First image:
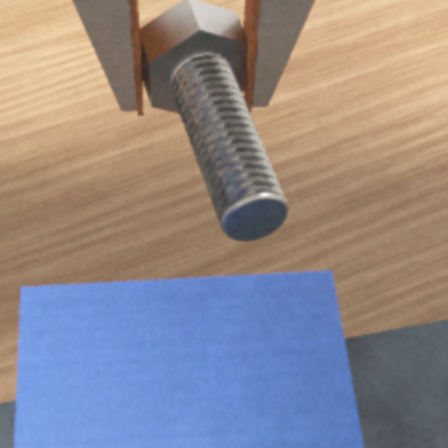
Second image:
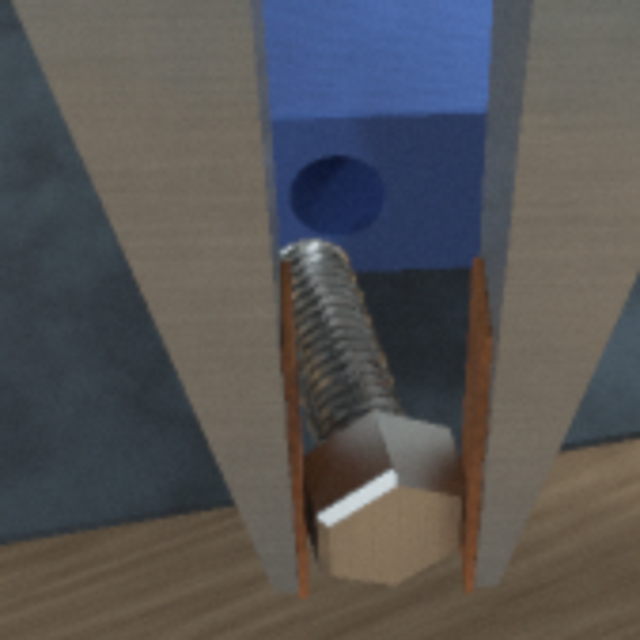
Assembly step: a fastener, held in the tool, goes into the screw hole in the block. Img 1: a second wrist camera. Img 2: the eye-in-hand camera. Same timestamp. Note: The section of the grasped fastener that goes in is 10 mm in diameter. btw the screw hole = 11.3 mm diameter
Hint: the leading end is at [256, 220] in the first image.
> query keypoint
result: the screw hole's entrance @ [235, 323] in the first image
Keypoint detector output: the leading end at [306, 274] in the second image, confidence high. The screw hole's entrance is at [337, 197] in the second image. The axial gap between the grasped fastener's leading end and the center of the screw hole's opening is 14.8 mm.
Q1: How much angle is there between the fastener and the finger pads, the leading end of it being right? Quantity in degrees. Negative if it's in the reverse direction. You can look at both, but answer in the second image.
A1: -13
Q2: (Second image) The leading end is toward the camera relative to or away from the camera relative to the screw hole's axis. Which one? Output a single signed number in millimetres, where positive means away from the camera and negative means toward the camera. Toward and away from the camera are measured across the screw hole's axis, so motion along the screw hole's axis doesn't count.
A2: -3.0
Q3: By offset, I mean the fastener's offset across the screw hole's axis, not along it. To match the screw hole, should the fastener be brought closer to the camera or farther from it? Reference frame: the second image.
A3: Farther
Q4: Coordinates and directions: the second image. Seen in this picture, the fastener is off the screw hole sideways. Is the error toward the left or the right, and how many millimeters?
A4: Toward the left, 4.0 mm
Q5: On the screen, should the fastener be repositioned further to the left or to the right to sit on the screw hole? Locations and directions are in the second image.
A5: It should be repositioned further to the right.
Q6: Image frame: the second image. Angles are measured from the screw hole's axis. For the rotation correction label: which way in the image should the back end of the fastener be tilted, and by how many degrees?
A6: Left, 11°
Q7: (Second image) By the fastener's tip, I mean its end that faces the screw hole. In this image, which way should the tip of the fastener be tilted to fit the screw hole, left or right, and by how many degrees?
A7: Right, 11 degrees
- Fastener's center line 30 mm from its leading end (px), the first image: [198, 71]
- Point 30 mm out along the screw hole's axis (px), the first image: [217, 155]
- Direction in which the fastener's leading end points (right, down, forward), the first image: [0.27, 0.81, -0.52]
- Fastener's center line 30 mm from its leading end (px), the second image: [377, 481]
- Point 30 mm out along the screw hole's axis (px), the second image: [351, 399]
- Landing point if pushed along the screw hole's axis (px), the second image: [301, 176]
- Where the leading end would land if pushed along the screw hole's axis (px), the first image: [267, 308]
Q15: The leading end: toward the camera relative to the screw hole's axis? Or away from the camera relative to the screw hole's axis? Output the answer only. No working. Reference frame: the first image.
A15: Toward
